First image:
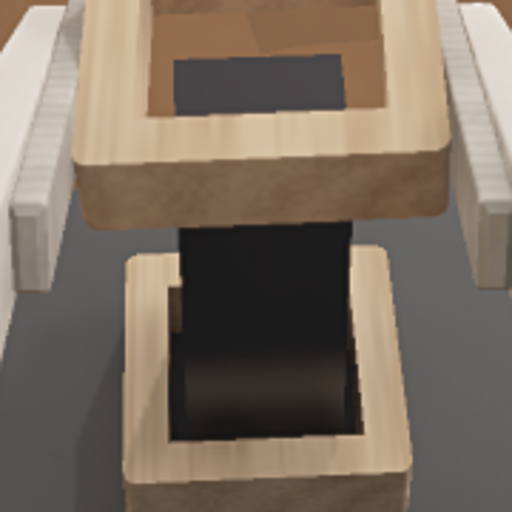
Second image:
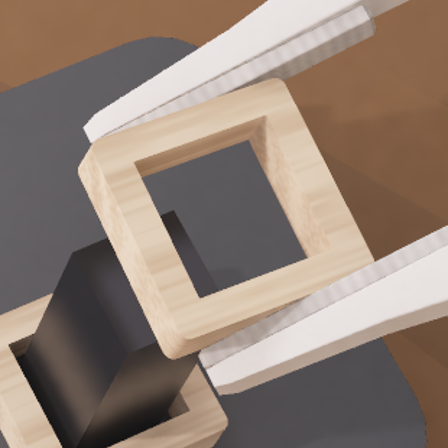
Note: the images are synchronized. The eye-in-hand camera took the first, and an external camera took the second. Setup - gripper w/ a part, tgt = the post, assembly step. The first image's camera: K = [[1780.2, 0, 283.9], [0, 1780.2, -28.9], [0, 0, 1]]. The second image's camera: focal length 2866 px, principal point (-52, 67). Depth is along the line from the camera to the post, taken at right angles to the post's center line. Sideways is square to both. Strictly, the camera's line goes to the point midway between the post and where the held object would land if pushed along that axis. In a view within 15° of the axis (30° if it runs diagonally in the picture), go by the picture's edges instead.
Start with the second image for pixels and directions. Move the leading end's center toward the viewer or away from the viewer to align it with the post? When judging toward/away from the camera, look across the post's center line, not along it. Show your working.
The second image: leading end at (216, 228), post at (151, 281)
The first image: leading end at (265, 92), post at (261, 117)
Let g be the gap along the axis, d the offset away from the second image's camera, and s the offset to the right in the second image
s ≈ 3.0 mm
In the second image it looks 7.4 mm out along the axis: 0.44 g + 0.9 d - 0.01 s = 7.4
In the first image it looks 1.5 mm out along the axis: 0.69 g - 0.58 d - 0.44 s = 1.5
Solving: g = 7.8 mm, d = 4.4 mm
=> toward
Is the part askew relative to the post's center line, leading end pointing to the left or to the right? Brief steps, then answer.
Leading end at (216, 228)
10 mm back along its center line: (245, 189)
If it were straight, that would be at (240, 185)
The difference has a component of 6.3 px to the right
At about 10.88 px/mm, that's 6.3 / 10.88 = 0.6 mm
Its tail end leans asin(0.6 / 10) = 3° that way, so its leading end points to the left
=> left
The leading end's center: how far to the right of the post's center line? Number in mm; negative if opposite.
3.0
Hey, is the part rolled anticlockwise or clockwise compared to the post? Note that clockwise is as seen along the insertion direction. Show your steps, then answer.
Across its leading end, its midline runs from (169, 133) to (263, 326)
Matched to the post, that would run from (165, 134) to (267, 324)
So it's rolled about 2° clockwise
=> clockwise
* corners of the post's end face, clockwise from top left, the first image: (173, 59), (340, 53), (354, 179), (175, 185)
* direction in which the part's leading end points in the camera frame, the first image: [0.05, 0.73, 0.68]
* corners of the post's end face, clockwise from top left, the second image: (72, 252), (173, 209), (229, 309), (127, 354)
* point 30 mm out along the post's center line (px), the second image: (221, 150)
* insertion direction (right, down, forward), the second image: [-0.15, 0.45, 0.88]
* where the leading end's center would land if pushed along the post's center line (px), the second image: (197, 260)
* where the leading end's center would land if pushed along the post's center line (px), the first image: (265, 177)
